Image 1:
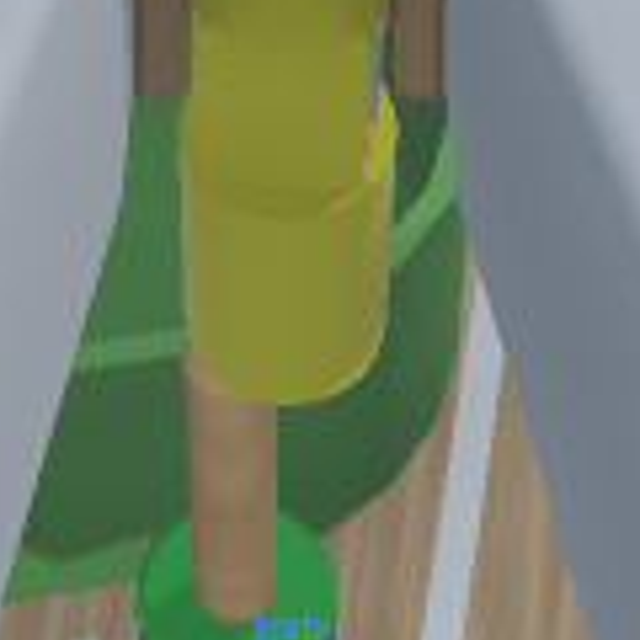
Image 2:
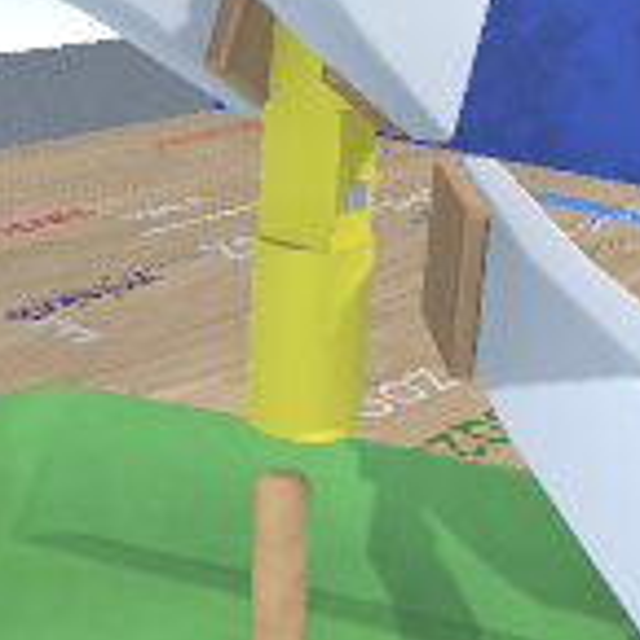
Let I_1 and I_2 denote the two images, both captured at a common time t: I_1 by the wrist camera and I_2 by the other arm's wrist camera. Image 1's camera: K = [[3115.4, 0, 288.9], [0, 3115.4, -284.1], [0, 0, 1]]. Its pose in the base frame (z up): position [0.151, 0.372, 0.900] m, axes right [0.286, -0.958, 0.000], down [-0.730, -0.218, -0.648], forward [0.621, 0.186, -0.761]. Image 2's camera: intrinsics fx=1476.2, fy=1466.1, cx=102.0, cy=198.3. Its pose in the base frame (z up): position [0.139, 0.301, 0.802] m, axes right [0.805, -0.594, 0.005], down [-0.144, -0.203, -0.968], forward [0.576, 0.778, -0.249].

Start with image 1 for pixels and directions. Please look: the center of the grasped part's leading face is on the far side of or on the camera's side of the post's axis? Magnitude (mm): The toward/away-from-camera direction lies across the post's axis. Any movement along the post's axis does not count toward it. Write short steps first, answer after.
Image 1: lower end at [285, 317], post at [229, 344]
Image 2: lower end at [303, 421], post at [283, 472]
Let g be the gap along the axis, d the offset away from image 1's camera, and s the offset to the right in image 1
s ≈ 3.3 mm
In image 1 it looks 1.3 mm out along the axis: 0.49 g + 0.87 d - 0.02 s = 1.3
In image 2 it looks 5.1 mm out along the axis: 0.91 g + 0.37 d - 0.2 s = 5.1
Solving: g = 7.4 mm, d = -2.6 mm
=> camera's side, 2.6 mm

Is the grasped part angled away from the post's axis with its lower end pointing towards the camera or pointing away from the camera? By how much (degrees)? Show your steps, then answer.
Lower end at [285, 317]
20 mm back along its center line: [287, 114]
If it were straight, that would be at [285, 121]
The difference has a component of 7.4 px away from the camera
At about 16.51 px/mm, that's 7.4 / 16.51 = 0.4 mm
Its top leans asin(0.4 / 20) = 1° that way, so its lower end points towards the camera
=> towards, 1°

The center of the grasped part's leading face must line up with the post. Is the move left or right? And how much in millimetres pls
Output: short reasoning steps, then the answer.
Lower end at [285, 317], post at [229, 344]
Gap along the axis ≈ 7.3 mm
Pushed straight on, it lands at [286, 381]
Its miss has a component of 56.1 px right
Scale that way ≈ 17.23 px/mm
Offset = 56.1 / 17.23 = 3.3 mm
=> left, 3.3 mm
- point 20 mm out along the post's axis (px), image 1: [223, 159]
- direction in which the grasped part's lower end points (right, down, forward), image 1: [0.00, 0.67, 0.75]
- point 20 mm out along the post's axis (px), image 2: [290, 285]
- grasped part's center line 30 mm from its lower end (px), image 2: [320, 120]
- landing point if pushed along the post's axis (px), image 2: [300, 489]
